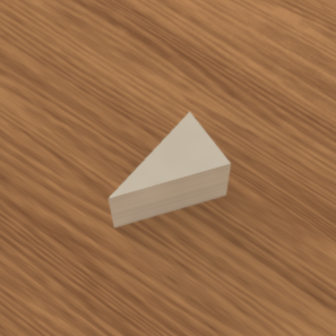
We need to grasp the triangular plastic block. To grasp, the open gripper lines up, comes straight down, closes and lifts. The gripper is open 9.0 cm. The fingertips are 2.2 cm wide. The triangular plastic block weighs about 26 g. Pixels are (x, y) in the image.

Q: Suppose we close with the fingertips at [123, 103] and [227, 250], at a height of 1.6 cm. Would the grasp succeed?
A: Yes
